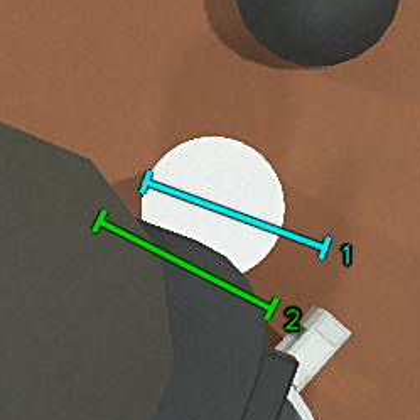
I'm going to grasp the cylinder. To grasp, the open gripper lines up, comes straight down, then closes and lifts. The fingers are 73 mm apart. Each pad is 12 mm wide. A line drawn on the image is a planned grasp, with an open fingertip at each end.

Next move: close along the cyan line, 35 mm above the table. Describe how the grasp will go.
It's held firmly, and lifts cleanly.
